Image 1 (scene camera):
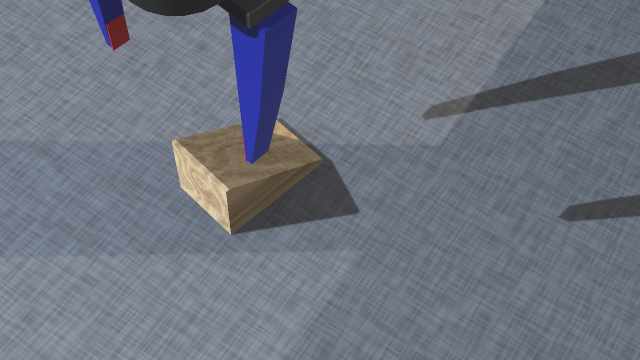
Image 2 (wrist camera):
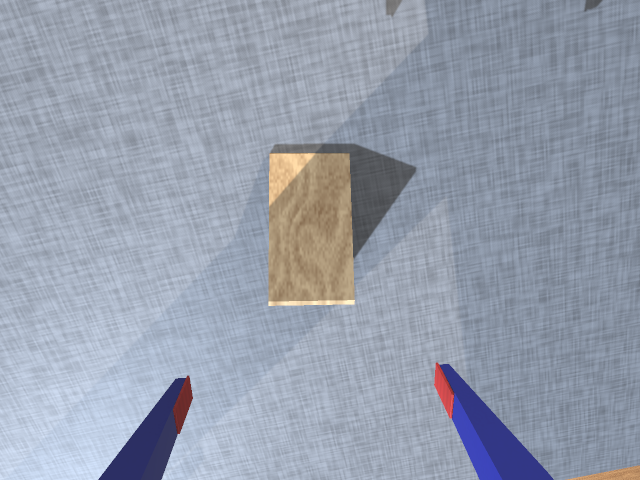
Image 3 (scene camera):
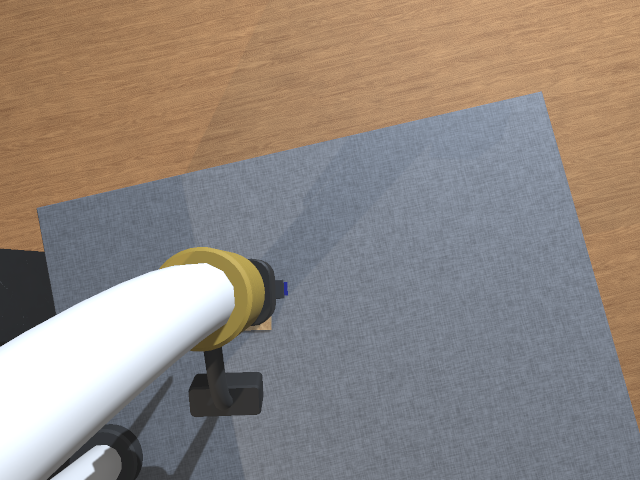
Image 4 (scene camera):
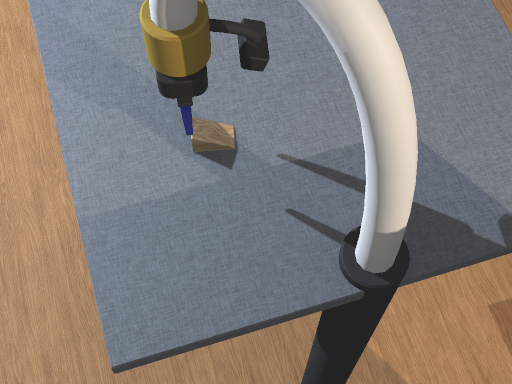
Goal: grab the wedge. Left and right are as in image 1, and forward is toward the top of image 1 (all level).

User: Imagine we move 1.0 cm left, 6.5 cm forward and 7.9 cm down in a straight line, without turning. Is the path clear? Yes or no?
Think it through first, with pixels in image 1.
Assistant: Path of the gripper's tip: (184, 97) to (193, 95)
Height above the table: 8.4 cm to 0.5 cm
After 8.2 cm, a finger hits the wedge at (240, 145).
Answer: No
